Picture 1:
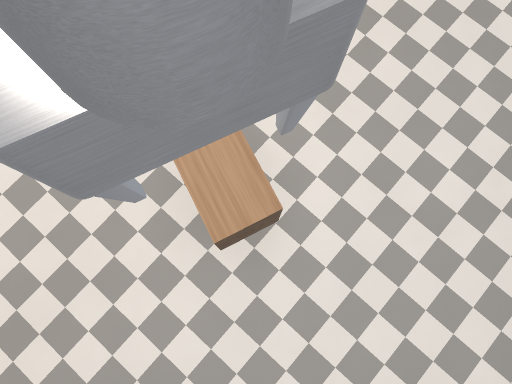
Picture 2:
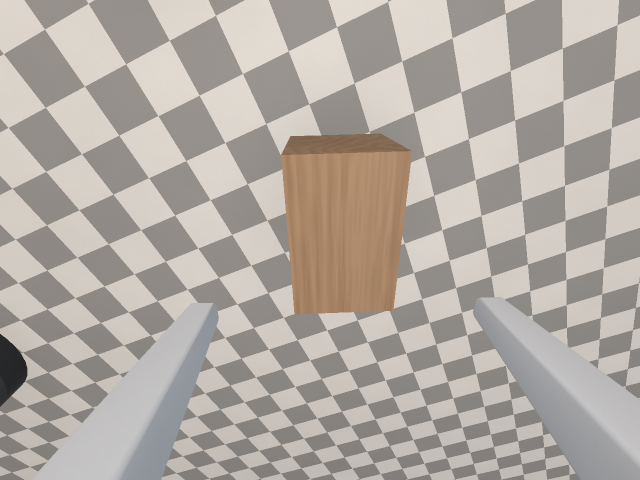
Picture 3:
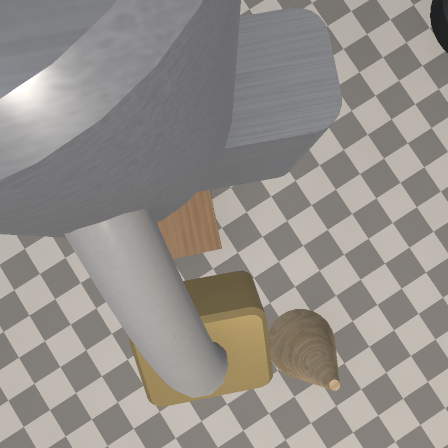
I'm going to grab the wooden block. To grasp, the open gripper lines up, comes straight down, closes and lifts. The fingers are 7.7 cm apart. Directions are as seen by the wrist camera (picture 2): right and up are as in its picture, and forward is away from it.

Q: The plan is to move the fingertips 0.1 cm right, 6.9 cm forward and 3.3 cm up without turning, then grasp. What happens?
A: It's held firmly, and lifts cleanly.
